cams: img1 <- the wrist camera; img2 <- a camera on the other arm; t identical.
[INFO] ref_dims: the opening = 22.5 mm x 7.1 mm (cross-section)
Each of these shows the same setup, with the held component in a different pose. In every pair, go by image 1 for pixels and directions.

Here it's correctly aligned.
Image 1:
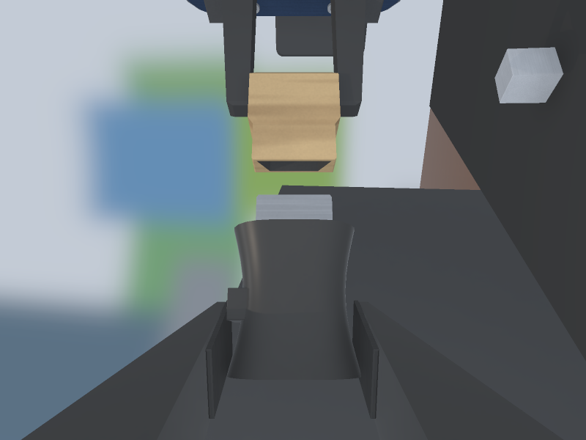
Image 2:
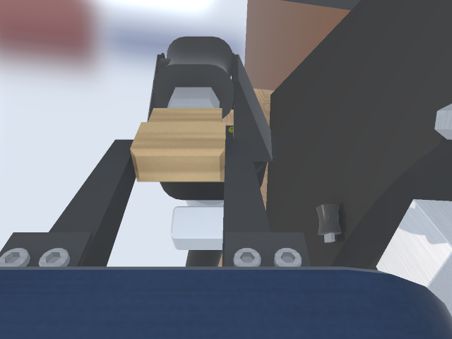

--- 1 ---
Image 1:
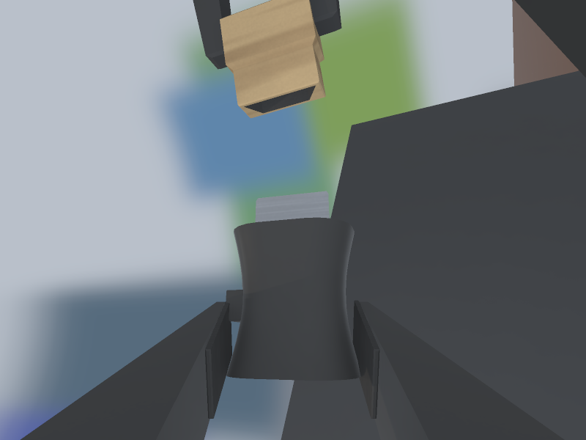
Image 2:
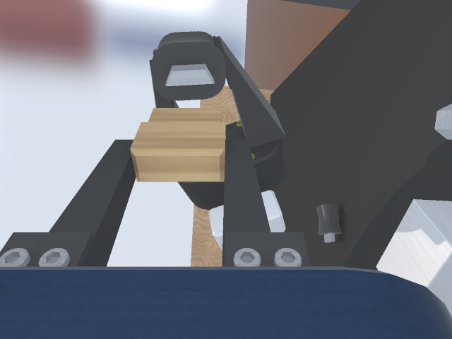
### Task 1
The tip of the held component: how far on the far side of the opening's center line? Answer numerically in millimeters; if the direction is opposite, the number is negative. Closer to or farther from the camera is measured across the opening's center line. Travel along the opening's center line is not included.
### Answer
+5
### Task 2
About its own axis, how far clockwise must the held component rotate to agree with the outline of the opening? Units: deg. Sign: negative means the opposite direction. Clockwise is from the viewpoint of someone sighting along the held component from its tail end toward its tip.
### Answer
-1
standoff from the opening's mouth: 29 mm

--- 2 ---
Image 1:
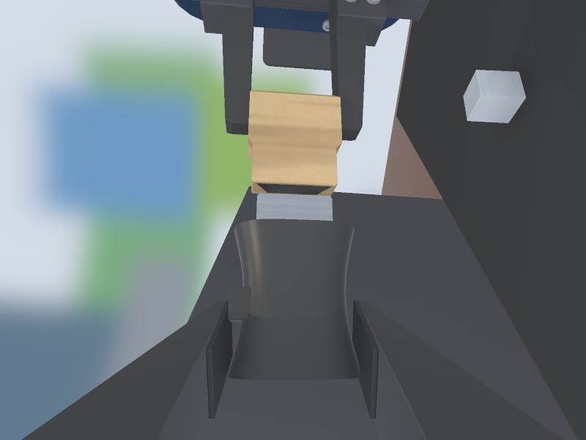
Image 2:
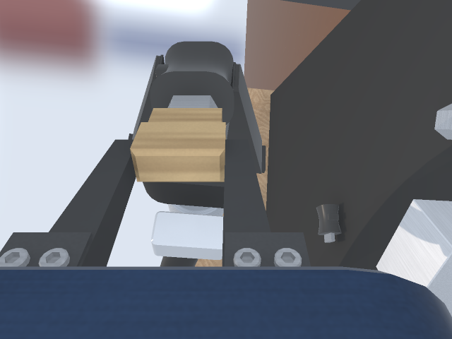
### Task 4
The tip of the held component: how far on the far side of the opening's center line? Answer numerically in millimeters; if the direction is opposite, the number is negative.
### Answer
0
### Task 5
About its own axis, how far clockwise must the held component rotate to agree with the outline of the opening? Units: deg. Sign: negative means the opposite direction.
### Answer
0
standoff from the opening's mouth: 3 mm

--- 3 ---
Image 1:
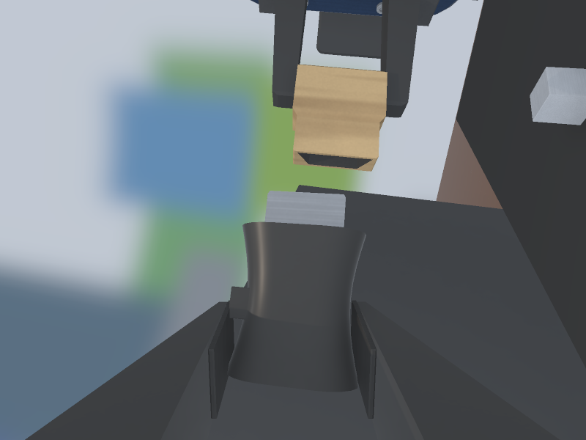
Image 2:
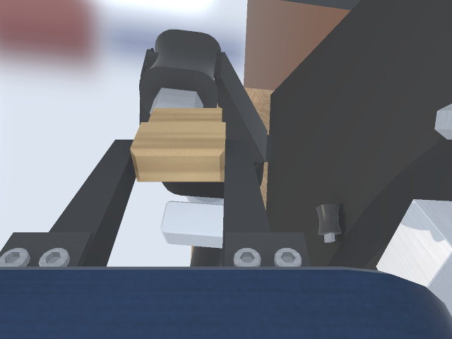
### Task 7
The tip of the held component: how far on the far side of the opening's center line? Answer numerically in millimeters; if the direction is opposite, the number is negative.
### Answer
-4
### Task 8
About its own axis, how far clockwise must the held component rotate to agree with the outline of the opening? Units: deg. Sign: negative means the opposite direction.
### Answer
+7
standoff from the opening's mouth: 13 mm

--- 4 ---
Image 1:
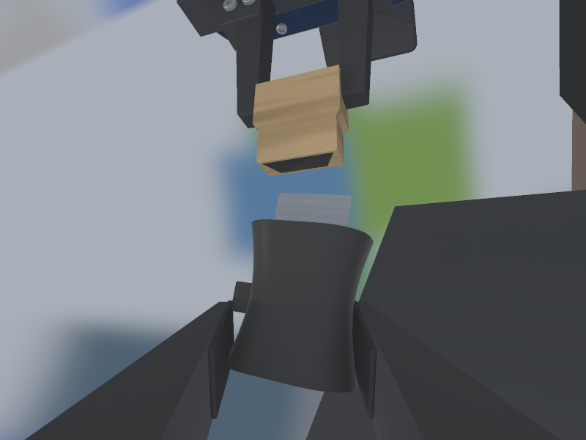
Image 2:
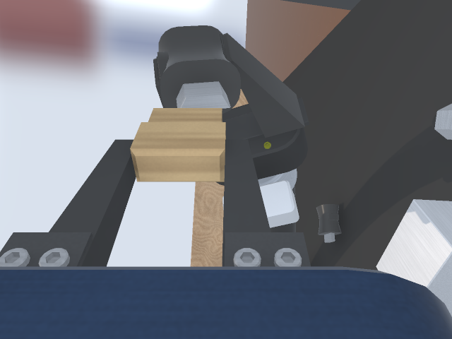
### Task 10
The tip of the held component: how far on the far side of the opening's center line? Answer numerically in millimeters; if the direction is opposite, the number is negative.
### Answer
-1
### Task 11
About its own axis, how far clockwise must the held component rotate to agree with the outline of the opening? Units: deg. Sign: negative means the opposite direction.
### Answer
0
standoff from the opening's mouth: 12 mm
